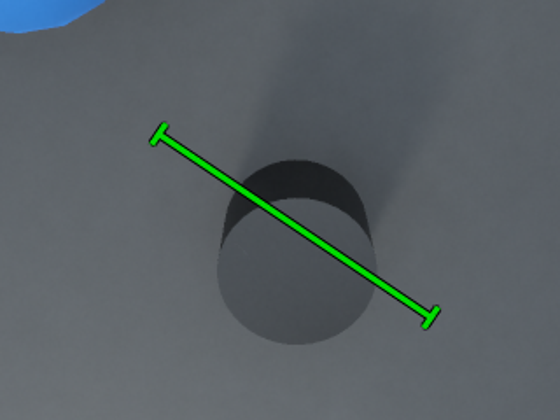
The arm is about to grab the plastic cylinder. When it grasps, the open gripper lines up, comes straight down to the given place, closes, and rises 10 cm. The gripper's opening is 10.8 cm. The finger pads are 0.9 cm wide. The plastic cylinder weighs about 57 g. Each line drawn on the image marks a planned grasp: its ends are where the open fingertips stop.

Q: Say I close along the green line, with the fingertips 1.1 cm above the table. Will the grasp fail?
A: No.
